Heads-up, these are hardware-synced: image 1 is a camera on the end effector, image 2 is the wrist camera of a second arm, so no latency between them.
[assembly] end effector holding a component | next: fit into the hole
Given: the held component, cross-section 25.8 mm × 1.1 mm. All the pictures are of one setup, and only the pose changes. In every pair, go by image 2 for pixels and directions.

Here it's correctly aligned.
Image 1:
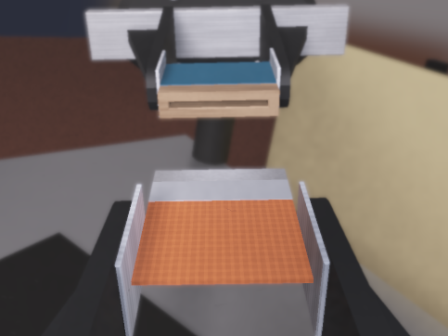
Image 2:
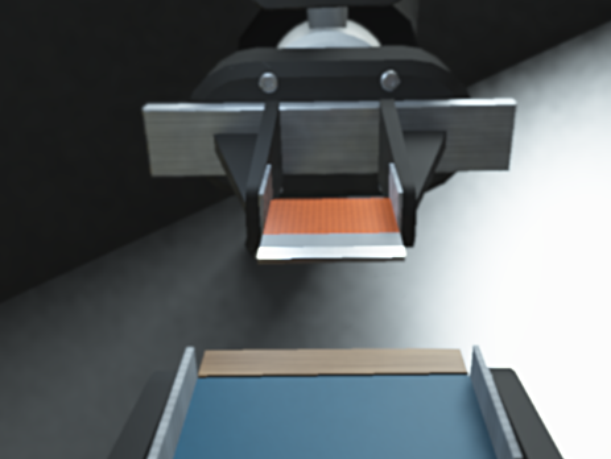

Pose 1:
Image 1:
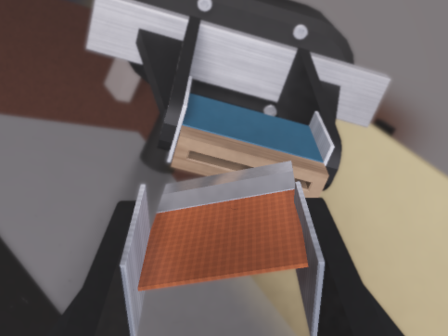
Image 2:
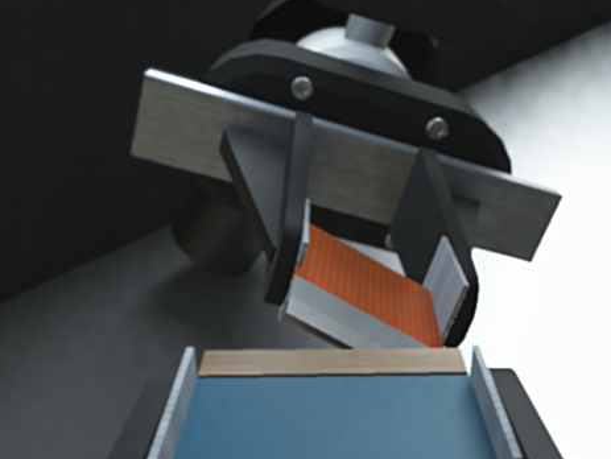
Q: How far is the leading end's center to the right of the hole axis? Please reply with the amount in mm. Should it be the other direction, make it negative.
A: 4.8

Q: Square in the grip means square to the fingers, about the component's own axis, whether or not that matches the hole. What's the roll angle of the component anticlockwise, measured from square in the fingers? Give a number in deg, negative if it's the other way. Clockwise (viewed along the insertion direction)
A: 13

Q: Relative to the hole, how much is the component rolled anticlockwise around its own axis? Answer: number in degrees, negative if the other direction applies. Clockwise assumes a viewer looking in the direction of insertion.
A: 31

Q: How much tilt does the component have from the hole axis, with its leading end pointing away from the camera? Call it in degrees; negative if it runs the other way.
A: 1

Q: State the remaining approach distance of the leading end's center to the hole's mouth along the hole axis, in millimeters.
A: 3.3 mm

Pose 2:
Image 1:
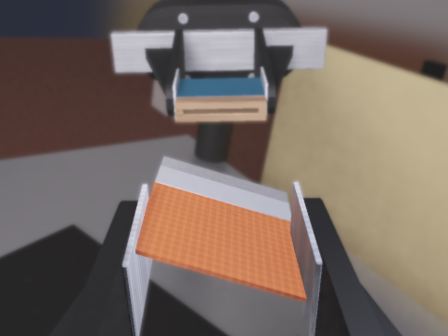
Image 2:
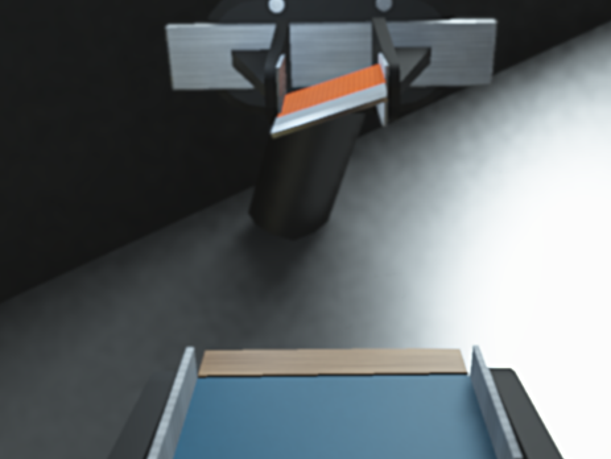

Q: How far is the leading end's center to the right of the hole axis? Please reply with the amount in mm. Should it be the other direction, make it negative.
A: -0.3

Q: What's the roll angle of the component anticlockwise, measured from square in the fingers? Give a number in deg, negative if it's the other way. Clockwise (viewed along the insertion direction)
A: -18

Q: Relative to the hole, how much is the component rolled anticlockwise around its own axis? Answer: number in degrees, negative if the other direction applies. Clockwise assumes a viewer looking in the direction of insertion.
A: -18

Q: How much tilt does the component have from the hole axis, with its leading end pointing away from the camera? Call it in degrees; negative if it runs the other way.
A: 5

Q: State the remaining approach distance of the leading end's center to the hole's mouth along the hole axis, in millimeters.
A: 67.1 mm

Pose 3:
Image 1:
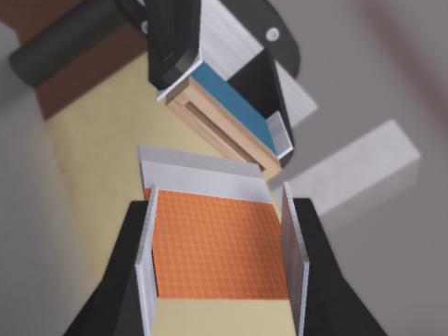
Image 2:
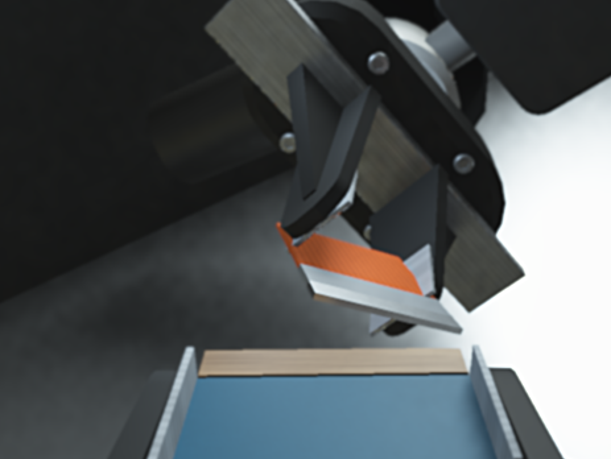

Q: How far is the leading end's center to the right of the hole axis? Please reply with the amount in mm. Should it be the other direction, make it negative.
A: 8.9

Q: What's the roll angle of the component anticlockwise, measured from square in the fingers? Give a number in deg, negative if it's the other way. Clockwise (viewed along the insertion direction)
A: -27

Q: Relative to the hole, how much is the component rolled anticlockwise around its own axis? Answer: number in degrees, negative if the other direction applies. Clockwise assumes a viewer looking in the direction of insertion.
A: 23

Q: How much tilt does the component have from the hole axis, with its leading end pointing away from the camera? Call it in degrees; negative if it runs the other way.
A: 0

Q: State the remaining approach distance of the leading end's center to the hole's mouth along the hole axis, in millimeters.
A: 15.0 mm

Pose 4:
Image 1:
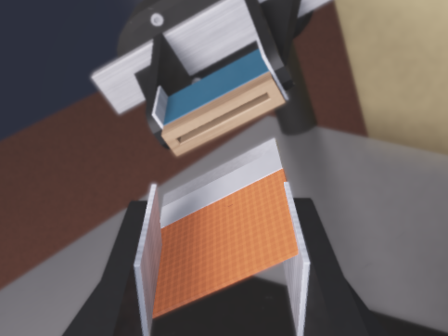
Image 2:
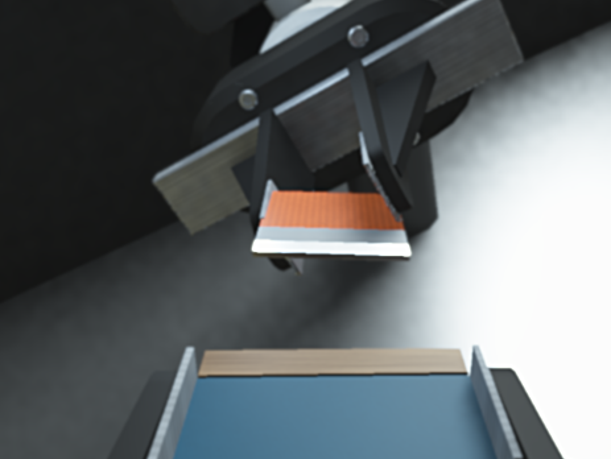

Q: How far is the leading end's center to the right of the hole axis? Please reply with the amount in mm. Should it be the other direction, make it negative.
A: 0.0

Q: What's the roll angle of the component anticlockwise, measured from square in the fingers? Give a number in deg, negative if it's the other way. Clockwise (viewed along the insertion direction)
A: 30

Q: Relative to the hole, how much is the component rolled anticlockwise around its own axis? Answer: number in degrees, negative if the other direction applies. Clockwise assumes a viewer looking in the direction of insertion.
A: 2

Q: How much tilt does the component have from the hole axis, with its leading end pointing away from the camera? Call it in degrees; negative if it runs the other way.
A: 0

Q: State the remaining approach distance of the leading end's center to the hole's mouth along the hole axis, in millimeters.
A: 26.9 mm
